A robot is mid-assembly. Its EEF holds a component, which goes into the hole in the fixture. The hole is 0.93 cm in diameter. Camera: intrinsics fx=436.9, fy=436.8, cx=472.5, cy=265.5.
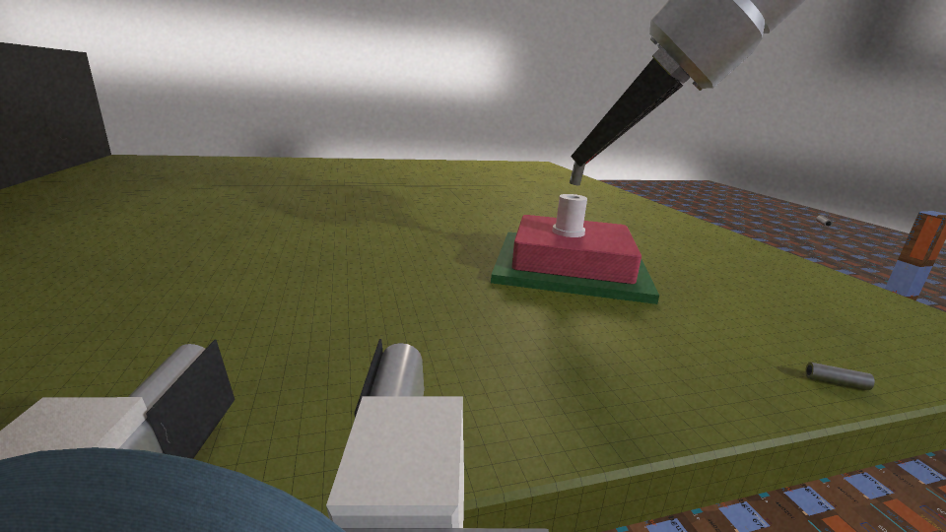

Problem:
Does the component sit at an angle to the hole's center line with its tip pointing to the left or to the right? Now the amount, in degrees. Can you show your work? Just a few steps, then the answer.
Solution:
Tip at x=574, y=184
10 mm back along its center line: x=578, y=170
If it were straight, that would be at x=576, y=170
The difference has a component of 1.5 px to the right
At about 1.44 px/mm, that's 1.5 / 1.44 = 1.0 mm
Its top leans asin(1.0 / 10) = 6° that way, so its tip points to the left
So: Left, 6 degrees

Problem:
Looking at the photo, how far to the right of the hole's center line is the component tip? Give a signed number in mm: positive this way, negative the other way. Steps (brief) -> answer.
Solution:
Tip at x=574, y=184, hole at x=573, y=197
Gap along the axis ≈ 9.5 mm
Pushed straight in, it lands at x=572, y=196
Its miss has a component of 0.7 px to the left
Scale that way ≈ 1.4 px/mm
Offset = 0.7 / 1.4 = 0.5 mm
So: -0.5

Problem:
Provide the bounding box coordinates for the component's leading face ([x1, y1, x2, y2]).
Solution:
[569, 182, 580, 185]

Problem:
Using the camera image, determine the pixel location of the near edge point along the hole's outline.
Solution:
x=573, y=198

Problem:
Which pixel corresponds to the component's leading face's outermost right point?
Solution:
x=580, y=185

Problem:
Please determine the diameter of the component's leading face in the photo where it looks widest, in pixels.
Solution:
11 px

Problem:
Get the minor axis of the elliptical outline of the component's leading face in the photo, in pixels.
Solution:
2 px

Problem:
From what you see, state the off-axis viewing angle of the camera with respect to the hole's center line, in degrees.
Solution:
78 degrees

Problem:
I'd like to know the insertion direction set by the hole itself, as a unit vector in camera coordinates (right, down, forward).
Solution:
[-0.06, 0.93, 0.37]

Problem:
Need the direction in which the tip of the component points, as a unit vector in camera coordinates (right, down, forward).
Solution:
[-0.15, 0.90, 0.41]
